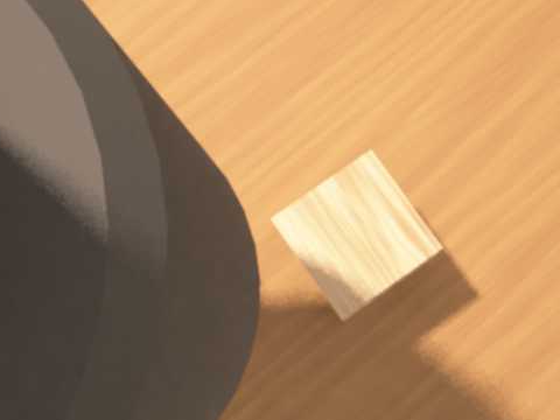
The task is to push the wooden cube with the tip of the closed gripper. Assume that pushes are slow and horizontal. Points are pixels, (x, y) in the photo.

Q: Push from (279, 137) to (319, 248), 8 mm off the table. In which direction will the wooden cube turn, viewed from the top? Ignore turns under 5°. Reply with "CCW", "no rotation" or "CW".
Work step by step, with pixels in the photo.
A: In the photo, it goes mostly down.
The center of mass is at (356, 242).
The push's line passes left of the center of mass.
Pushing down, left of the center of mass, turns it counterclockwise.
Answer: CCW
